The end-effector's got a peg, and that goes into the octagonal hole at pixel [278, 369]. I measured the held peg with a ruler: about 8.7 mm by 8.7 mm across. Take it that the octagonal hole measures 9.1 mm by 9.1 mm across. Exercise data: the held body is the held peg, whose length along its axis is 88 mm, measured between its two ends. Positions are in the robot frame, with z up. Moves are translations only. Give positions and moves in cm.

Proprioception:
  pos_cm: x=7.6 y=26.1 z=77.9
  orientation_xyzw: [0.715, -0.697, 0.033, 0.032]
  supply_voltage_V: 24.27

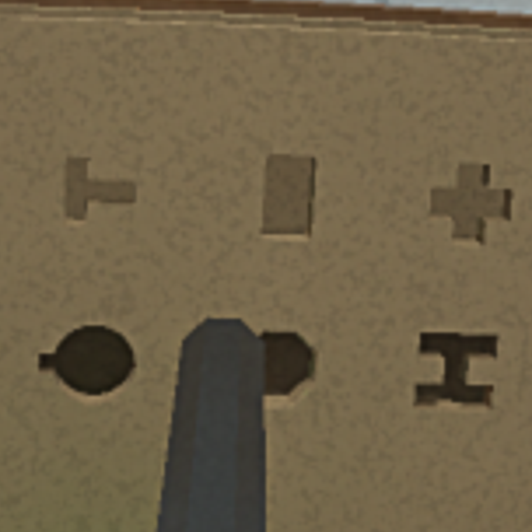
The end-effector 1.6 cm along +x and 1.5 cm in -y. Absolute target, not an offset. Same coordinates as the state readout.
x=9.2 y=24.6 z=77.9
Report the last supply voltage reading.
24.27 V
